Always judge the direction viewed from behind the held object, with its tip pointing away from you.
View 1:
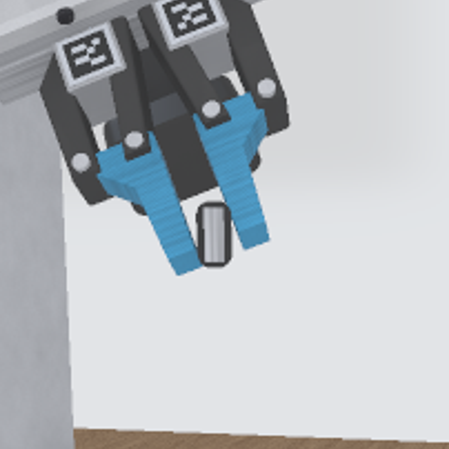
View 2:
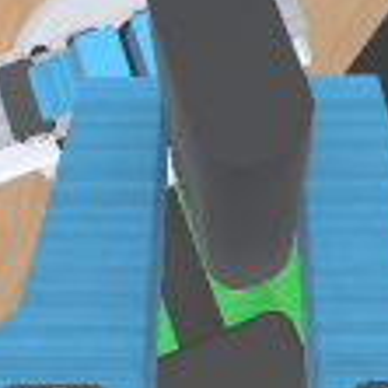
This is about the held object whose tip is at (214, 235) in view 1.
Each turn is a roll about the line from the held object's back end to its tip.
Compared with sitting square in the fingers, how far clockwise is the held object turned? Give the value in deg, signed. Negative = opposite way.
-19

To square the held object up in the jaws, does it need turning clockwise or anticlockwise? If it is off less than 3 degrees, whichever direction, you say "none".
Clockwise
